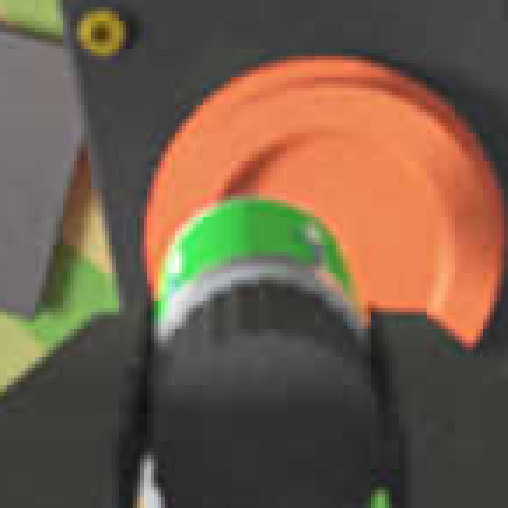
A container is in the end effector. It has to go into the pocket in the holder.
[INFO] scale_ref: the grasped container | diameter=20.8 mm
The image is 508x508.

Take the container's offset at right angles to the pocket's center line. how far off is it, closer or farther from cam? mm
closer, 5.6 mm
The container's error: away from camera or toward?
Toward the camera.
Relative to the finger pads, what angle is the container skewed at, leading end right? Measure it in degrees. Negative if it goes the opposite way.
-1.5
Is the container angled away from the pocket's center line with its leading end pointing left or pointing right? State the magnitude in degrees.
Left, 1.0 deg
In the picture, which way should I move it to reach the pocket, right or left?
right
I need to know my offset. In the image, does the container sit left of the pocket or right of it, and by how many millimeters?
Left of it, 8.9 mm
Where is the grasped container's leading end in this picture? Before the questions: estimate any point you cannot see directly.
[257, 281]
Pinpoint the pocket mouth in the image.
[329, 254]
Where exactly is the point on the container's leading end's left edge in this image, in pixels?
[181, 290]
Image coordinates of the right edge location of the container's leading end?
[332, 273]
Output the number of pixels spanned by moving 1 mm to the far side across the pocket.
7.9
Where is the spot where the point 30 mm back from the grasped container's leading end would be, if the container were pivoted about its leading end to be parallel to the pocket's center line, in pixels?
[259, 409]
